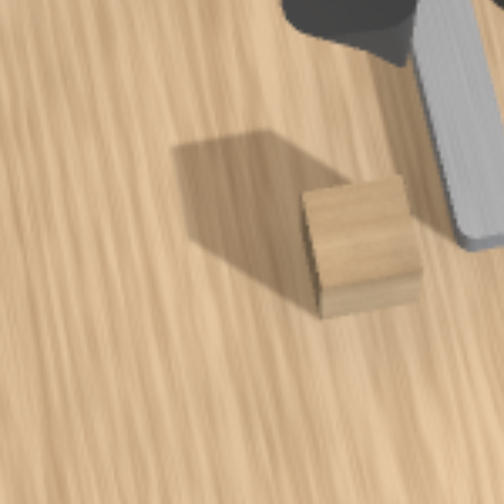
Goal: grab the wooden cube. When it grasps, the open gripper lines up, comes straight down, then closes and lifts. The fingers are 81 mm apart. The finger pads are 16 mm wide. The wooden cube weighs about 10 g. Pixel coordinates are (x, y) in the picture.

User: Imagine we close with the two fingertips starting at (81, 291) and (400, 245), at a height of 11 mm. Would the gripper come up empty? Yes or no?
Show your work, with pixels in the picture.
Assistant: Way in: a finger hits the wooden cube at (408, 249).
Answer: Yes
